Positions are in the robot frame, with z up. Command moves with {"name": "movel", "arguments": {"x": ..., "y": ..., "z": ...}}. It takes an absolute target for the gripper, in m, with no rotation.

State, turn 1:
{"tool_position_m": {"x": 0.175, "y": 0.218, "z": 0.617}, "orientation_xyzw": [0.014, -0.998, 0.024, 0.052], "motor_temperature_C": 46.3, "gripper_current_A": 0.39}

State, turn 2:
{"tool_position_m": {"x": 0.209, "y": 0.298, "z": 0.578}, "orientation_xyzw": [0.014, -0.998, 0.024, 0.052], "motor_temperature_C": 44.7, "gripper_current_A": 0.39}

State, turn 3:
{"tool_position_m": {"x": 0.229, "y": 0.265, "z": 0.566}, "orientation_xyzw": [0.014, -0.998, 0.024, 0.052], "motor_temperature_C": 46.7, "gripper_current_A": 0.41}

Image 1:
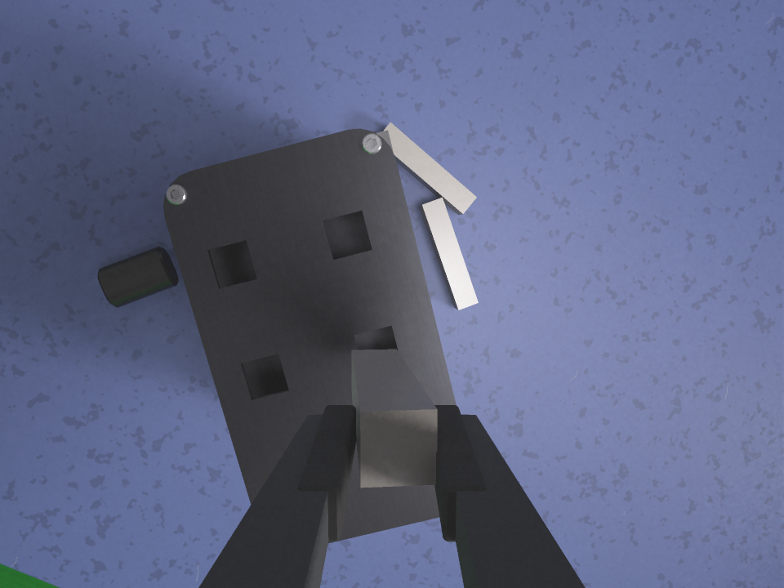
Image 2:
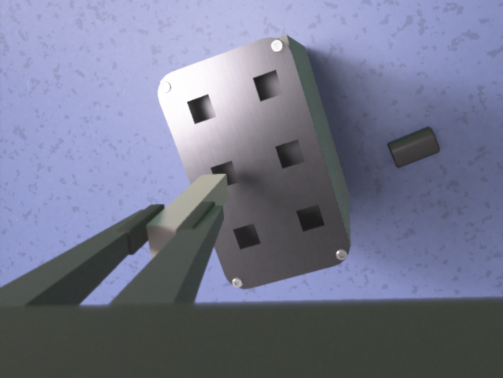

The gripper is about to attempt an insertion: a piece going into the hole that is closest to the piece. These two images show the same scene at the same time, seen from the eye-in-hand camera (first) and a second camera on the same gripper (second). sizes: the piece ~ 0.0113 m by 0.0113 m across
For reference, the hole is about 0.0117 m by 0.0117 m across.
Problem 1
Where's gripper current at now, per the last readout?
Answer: 0.41 A

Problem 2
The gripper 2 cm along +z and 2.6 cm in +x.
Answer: {"name": "movel", "arguments": {"x": 0.255, "y": 0.265, "z": 0.586}}
